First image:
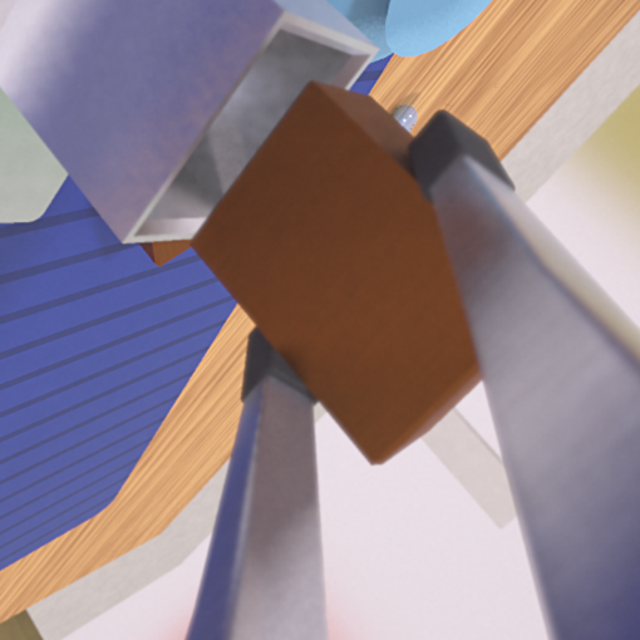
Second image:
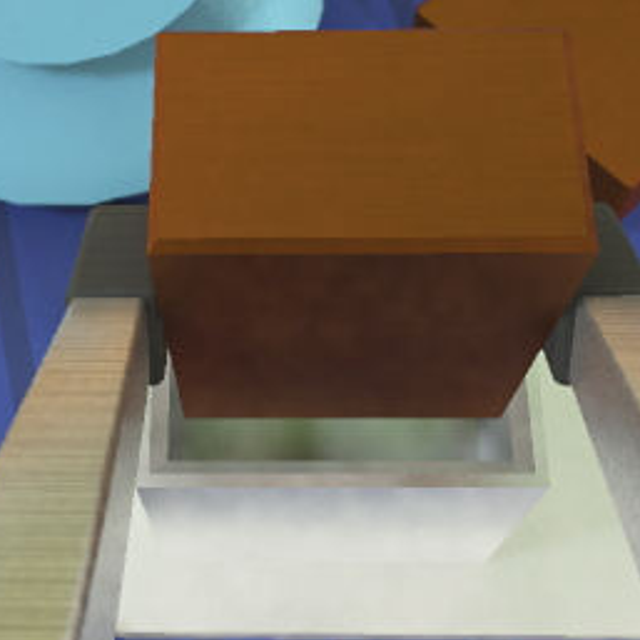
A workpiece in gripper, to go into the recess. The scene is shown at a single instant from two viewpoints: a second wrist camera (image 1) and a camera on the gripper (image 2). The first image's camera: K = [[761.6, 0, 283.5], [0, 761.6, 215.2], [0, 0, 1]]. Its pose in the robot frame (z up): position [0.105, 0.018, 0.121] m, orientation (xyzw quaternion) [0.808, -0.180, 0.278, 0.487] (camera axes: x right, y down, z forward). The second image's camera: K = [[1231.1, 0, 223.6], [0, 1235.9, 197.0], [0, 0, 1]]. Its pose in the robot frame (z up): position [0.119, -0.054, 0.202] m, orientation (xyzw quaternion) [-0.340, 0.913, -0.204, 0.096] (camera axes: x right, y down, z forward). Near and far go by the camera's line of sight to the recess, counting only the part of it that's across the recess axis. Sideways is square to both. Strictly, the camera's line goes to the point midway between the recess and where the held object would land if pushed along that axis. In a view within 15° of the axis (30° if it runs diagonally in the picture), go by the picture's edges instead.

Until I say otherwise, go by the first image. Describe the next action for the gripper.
It's lined up and straight, so slide it straight in.
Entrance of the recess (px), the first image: (256, 142)
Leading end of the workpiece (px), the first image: (278, 165)
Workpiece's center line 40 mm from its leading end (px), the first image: (437, 335)
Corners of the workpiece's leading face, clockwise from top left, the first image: (308, 82), (361, 96), (254, 232), (192, 236)
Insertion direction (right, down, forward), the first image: [-0.62, -0.69, 0.37]
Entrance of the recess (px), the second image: (337, 349)
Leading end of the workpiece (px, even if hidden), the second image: (338, 333)
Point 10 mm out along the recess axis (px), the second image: (341, 320)
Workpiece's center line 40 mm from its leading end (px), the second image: (360, 179)
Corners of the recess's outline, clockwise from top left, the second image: (172, 250), (497, 248), (516, 457), (165, 456)
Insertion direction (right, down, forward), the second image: [0.04, 0.44, 0.90]
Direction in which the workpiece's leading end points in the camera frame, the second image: [0.03, 0.44, 0.90]
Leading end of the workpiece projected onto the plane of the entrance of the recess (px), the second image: (335, 351)
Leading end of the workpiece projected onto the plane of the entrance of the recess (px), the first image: (255, 141)
